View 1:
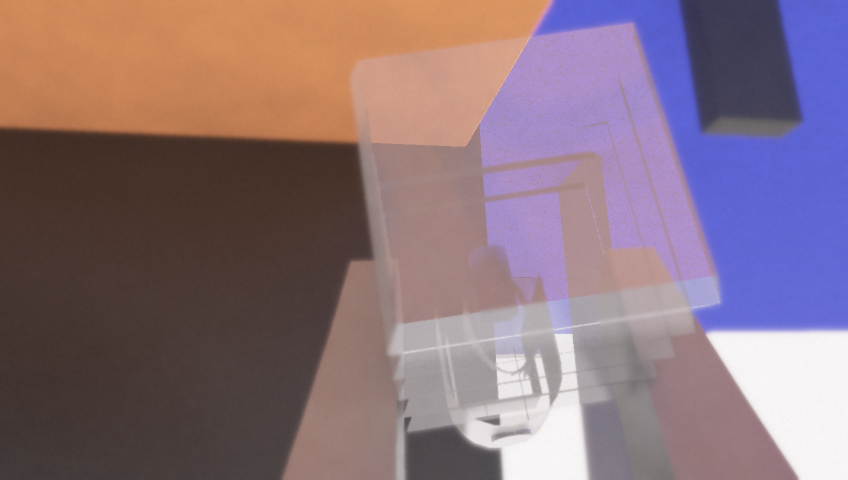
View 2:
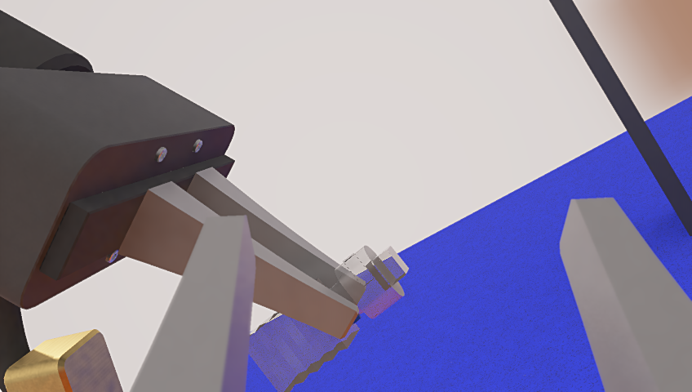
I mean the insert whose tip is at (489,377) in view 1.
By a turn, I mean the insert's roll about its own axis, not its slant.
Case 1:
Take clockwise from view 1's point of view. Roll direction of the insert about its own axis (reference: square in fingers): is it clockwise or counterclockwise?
Counterclockwise
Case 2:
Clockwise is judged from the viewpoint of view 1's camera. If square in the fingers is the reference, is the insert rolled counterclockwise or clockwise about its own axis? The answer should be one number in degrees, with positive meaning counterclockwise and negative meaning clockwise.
6.3
